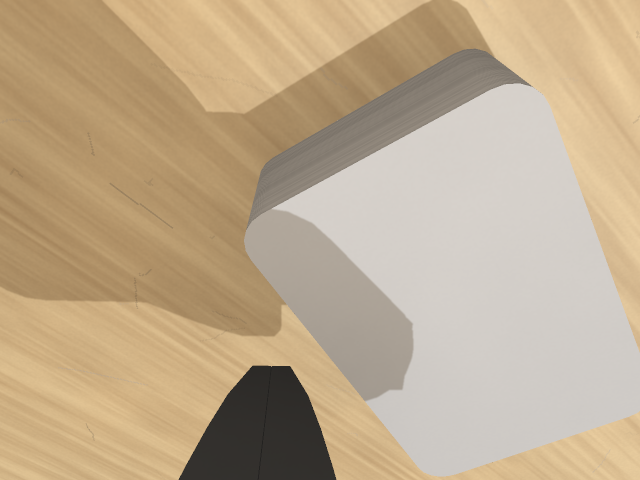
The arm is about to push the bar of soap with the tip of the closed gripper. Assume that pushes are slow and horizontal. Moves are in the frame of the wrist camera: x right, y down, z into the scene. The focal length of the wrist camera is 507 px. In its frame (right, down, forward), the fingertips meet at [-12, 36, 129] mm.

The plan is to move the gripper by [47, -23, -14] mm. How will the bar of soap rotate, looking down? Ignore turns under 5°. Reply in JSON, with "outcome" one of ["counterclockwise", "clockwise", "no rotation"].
{"outcome": "no rotation"}
